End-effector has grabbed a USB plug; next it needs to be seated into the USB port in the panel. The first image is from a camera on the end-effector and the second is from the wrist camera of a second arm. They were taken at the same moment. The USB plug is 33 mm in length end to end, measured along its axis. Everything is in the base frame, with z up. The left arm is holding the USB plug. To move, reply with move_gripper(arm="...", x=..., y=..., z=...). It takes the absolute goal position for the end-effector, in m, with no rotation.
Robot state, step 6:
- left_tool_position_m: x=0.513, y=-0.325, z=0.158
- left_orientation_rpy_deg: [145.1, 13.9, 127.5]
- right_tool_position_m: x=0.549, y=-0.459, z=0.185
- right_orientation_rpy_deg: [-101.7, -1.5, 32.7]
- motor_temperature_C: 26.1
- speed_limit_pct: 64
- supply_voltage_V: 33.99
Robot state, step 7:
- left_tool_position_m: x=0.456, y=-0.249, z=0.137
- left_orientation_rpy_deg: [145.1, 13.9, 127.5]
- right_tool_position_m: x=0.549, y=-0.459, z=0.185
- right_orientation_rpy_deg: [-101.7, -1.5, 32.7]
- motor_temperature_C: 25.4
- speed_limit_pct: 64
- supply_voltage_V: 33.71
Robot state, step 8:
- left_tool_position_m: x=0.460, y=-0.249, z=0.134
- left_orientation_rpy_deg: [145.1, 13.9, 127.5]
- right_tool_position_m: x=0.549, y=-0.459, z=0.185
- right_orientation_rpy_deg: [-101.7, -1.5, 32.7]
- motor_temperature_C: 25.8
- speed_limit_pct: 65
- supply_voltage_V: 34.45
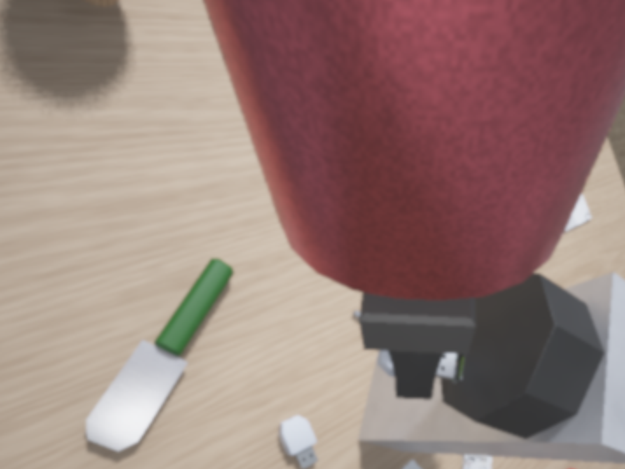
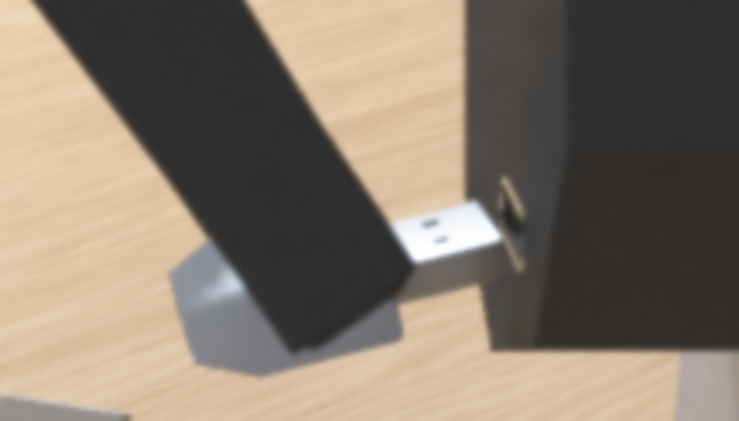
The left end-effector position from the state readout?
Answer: x=0.460, y=-0.249, z=0.134
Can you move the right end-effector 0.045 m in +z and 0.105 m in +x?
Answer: move_gripper(arm="right", x=0.654, y=-0.459, z=0.230)
